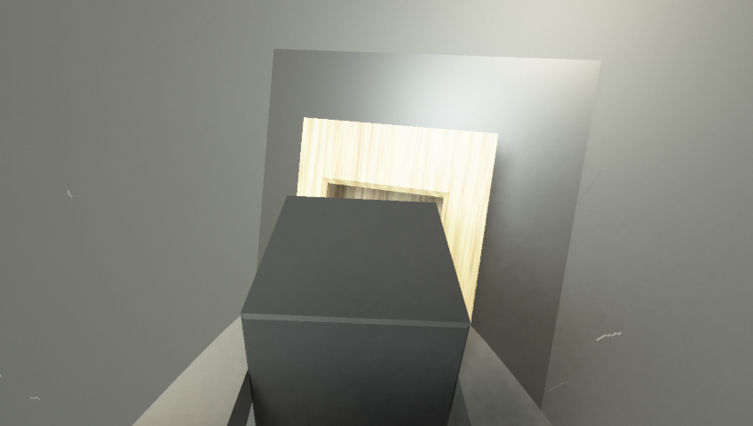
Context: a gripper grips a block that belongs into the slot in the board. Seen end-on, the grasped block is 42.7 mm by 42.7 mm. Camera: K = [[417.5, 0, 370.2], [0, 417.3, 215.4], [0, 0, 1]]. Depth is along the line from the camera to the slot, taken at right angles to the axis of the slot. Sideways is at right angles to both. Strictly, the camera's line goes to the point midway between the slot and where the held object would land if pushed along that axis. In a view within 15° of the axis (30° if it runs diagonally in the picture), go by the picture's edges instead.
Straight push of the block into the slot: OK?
No. Tilt the block's rear end 29° toward the top of the picture, pivoting on its leading end. Shift the block 1.6 mm further from the camera. Then push it straight in.
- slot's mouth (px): [375, 249]
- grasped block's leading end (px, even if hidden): [359, 258]
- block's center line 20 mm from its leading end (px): [357, 301]
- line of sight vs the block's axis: 35°
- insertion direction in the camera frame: [0.28, -0.09, 0.96]
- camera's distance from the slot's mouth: 15.3 cm
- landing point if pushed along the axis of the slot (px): [378, 246]
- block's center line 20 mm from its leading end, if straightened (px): [335, 272]
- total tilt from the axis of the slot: 29°
